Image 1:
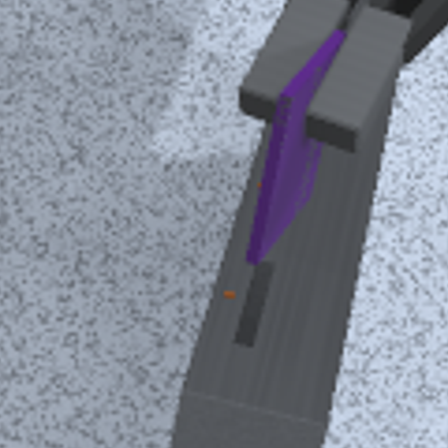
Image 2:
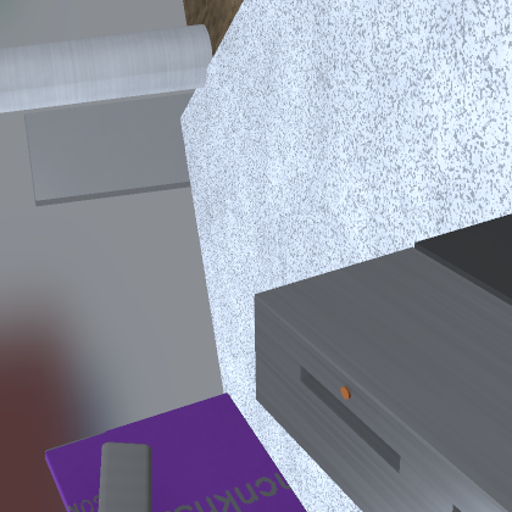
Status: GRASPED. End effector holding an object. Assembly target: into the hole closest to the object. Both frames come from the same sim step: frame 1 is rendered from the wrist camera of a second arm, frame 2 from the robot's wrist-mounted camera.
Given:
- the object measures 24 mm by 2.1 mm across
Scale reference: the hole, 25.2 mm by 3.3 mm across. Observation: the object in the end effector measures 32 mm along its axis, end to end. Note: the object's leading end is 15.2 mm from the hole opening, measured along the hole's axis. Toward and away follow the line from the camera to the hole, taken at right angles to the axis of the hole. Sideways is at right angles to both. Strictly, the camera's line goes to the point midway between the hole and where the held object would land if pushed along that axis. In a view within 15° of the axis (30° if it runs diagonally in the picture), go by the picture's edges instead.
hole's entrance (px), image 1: (255, 302)
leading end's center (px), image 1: (278, 228)
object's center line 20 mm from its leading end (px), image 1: (300, 127)
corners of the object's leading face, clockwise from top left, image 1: (299, 193), (310, 197), (256, 266), (245, 262)
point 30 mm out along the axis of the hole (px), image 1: (287, 154)
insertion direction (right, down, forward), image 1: [-0.11, 0.79, 0.60]
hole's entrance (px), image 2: (346, 415)
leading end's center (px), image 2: (265, 453)
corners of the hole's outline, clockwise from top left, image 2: (300, 364), (400, 455), (399, 473), (300, 380)
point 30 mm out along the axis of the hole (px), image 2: (177, 474)
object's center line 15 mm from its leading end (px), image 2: (177, 483)
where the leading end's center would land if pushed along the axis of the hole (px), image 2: (348, 423)
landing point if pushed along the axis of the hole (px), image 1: (262, 301)
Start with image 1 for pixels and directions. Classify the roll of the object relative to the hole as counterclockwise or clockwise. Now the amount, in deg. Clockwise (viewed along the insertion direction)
13° clockwise
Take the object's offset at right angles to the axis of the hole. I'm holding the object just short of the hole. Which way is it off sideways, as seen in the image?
Right.
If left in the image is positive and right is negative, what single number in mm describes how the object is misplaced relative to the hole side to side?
-1.3 mm
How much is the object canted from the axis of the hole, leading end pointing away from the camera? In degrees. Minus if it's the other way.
1
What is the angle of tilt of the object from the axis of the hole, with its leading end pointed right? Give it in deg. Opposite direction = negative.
0
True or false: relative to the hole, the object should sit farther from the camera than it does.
False
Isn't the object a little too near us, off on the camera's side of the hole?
No
